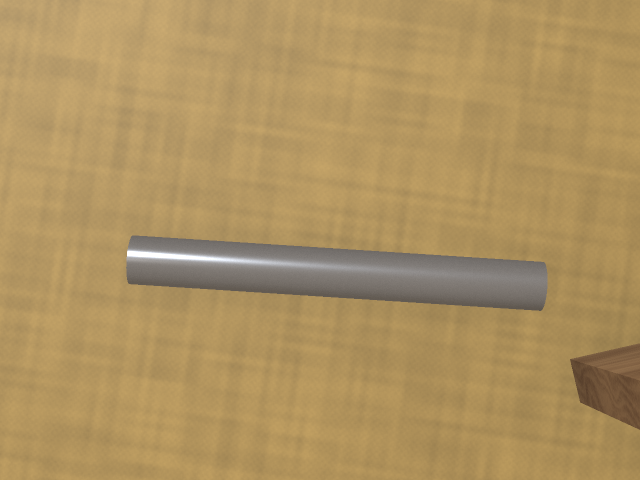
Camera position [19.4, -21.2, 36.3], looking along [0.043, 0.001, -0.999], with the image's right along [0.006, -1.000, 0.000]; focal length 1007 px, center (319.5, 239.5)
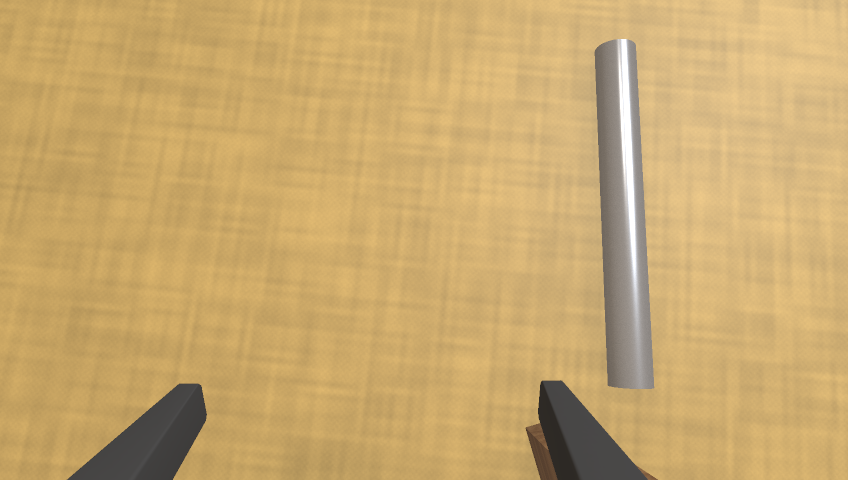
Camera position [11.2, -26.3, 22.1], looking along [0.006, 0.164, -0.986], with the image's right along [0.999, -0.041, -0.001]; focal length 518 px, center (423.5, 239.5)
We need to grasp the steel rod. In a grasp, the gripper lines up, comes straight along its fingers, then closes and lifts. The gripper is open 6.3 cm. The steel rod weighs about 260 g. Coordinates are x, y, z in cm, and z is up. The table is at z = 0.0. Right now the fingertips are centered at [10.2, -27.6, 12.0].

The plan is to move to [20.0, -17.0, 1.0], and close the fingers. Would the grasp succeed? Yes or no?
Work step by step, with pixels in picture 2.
Open fingertips: [544, 100] and [690, 99]
Their height above the table: 1.0 cm
Way in: clear.
The fingers overlap it by 1.0 cm from their tips.
Width at the pads: 1.6 cm
Once gripped, the pads press on it about 5° from head-on.
Weight: about 260 g
Center of mass: [622, 208]
The pads can hold that.
Answer: Yes

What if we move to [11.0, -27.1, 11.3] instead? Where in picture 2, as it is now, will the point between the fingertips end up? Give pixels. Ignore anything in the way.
[412, 369]

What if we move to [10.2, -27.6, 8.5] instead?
[385, 379]

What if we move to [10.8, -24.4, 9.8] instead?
[404, 250]

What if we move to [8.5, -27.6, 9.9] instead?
[308, 388]
